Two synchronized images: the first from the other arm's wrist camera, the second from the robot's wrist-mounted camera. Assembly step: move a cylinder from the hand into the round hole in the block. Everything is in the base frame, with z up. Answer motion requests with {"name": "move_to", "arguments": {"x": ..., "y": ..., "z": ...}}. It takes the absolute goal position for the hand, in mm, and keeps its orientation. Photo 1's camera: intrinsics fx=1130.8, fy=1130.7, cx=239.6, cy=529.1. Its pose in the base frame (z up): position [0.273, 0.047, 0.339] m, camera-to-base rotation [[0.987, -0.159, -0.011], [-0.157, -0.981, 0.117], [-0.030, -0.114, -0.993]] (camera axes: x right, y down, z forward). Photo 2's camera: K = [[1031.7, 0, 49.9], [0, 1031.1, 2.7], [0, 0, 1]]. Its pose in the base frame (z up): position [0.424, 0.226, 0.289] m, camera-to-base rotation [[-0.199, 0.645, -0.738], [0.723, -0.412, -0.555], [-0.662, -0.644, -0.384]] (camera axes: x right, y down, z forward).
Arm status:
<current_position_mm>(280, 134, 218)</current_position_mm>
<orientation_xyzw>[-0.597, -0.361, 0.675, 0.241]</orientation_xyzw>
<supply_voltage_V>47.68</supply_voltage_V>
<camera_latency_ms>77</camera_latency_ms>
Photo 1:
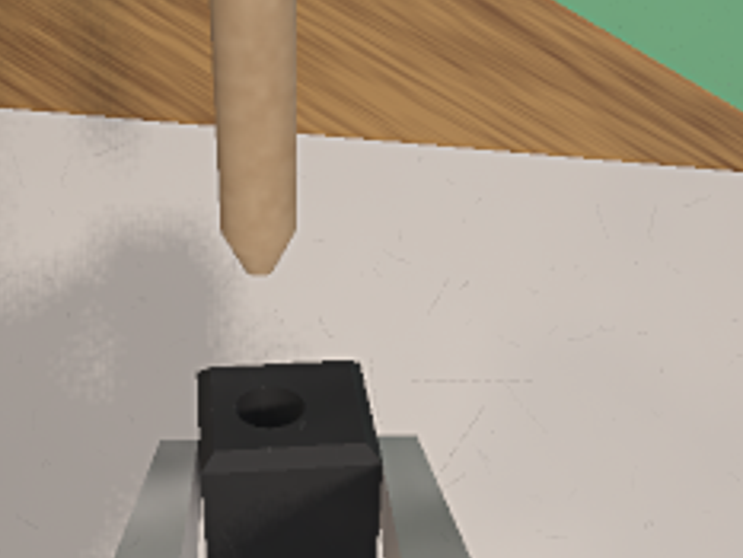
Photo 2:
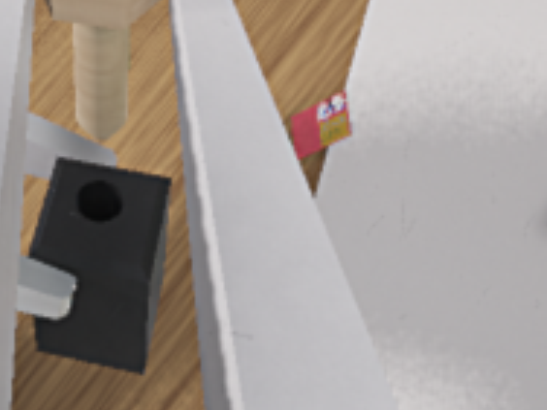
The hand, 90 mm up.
{"name": "move_to", "arguments": {"x": 280, "y": 134, "z": 308}}
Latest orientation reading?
[-0.597, -0.361, 0.675, 0.241]
